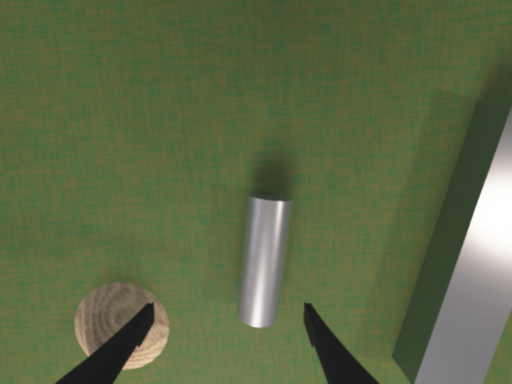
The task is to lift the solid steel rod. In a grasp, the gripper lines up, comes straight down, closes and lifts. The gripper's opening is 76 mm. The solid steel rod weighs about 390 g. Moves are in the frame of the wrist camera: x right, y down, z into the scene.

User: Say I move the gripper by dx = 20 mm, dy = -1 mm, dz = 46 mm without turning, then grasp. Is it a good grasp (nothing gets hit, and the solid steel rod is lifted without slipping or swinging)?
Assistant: Yes

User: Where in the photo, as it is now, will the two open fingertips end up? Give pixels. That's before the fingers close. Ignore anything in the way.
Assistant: (209, 280) and (321, 280)

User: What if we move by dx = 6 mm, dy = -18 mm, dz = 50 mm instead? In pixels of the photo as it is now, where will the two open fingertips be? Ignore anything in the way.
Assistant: (189, 253) and (299, 253)

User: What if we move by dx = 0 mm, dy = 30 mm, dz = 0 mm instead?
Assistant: (154, 371) and (303, 370)
